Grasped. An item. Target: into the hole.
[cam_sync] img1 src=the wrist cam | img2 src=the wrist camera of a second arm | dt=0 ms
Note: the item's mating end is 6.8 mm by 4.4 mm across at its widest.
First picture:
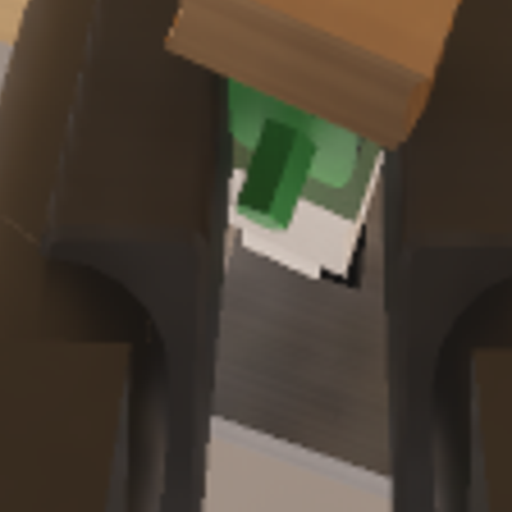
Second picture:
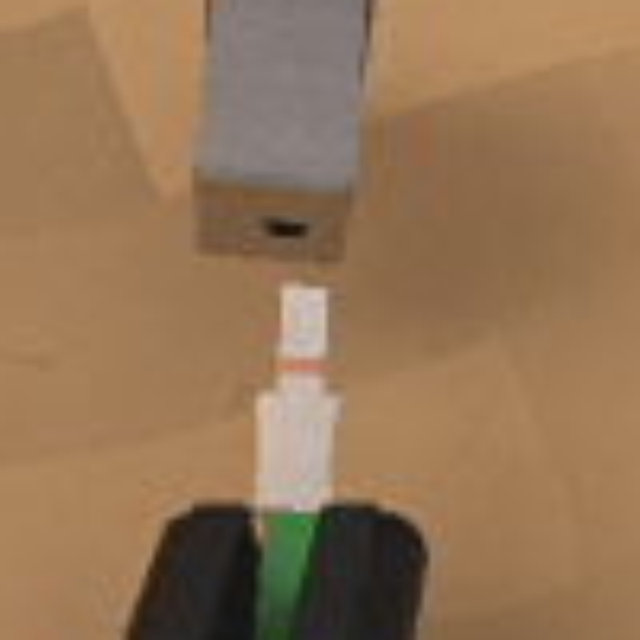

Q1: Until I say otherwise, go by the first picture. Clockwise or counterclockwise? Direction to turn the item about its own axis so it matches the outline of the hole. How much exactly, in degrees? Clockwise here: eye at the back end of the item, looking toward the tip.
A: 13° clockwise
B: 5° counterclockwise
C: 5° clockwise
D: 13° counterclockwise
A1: B
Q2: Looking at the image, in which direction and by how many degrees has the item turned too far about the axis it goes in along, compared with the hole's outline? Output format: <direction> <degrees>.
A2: clockwise 5
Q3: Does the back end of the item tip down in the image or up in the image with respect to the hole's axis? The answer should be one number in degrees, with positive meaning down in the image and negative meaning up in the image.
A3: -10
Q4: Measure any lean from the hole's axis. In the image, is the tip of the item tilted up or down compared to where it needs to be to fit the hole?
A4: down
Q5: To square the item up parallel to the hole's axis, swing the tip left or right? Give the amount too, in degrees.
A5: Right, 1°
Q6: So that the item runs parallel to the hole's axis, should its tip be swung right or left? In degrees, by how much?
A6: Right, 1°
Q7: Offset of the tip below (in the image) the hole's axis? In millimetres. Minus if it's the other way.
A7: -0.7
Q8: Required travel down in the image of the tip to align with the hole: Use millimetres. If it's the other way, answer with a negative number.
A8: 0.7
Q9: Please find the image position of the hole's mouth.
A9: (328, 245)
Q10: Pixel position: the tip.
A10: (290, 234)
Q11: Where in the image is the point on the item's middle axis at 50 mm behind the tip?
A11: (312, 61)
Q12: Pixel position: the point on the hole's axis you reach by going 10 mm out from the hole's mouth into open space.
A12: (331, 244)
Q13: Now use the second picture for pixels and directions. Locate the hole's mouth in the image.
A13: (285, 229)
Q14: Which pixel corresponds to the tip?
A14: (303, 290)
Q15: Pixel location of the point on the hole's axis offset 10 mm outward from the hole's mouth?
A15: (280, 288)
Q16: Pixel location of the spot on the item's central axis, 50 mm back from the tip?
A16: (284, 621)
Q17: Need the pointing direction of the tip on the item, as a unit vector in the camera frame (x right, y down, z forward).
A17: [0.07, -0.97, 0.23]
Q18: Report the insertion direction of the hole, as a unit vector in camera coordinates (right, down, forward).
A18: [0.10, -0.92, 0.39]
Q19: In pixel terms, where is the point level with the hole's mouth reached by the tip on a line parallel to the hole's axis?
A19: (308, 230)
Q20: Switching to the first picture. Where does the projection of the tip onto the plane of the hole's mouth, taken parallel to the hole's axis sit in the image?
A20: (289, 236)
